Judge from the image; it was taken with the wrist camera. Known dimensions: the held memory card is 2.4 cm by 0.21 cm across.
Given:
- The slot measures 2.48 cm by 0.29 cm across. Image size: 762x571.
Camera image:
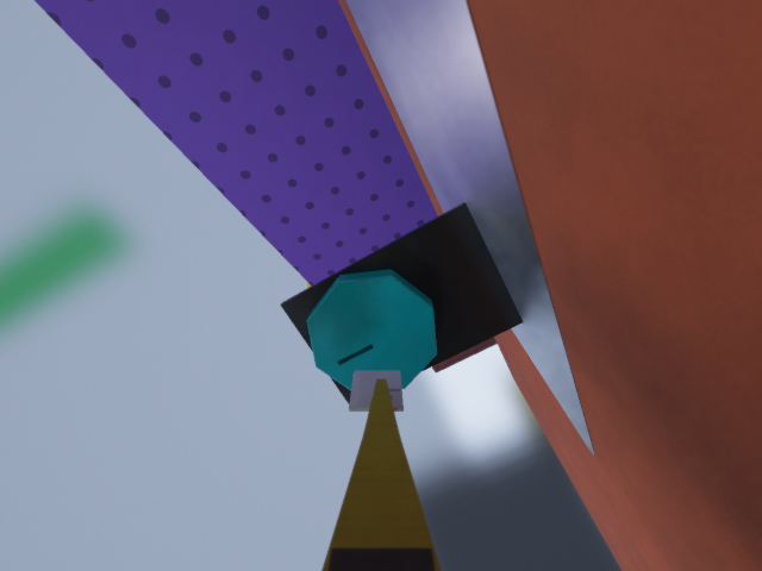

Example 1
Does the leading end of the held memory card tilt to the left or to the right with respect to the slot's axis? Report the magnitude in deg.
0.0°
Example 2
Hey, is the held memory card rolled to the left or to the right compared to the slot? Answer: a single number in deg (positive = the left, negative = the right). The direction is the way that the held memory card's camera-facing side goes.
-29.3
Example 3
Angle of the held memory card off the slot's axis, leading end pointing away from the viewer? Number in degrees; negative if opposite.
0.2
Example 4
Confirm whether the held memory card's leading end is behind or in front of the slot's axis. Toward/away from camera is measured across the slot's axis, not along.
in front
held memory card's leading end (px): (377,372)
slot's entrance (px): (355,354)
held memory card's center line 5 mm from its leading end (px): (376,377)
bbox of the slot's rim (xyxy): [336, 344, 373, 365]
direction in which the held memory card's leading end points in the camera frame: [0.00, -0.31, 0.95]
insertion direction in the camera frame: [0.00, -0.32, 0.95]
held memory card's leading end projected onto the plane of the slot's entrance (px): (377,340)
